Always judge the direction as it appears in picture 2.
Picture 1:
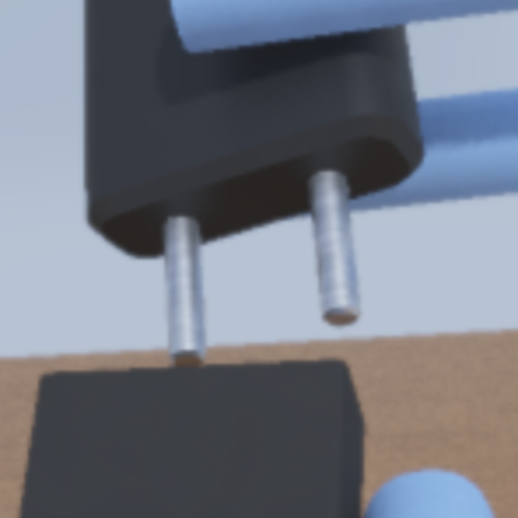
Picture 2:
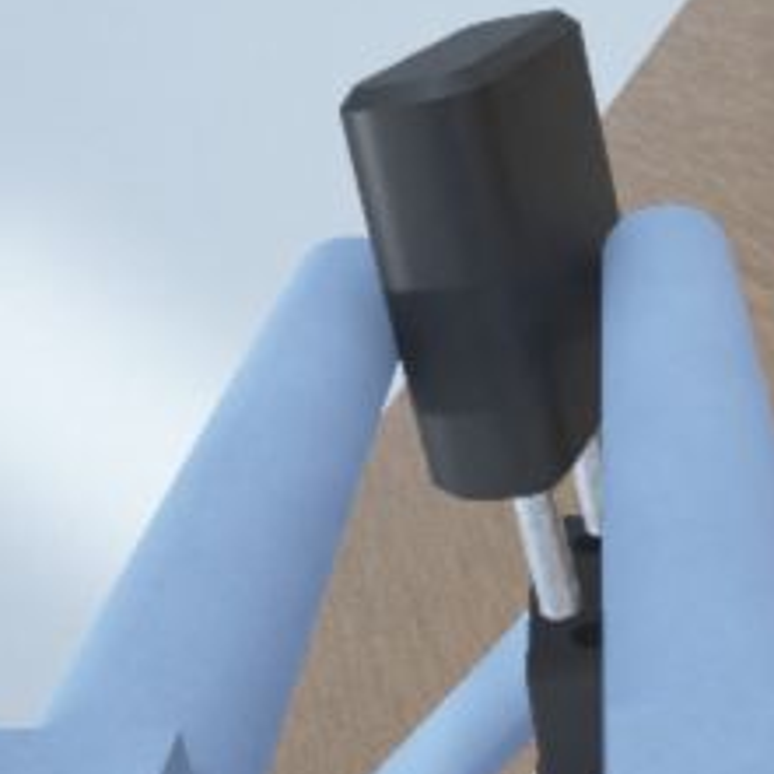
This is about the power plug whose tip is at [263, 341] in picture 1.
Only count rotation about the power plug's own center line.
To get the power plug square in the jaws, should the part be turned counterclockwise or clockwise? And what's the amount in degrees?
Counterclockwise, 14 degrees
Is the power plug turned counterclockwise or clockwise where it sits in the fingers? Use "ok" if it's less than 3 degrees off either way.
Clockwise
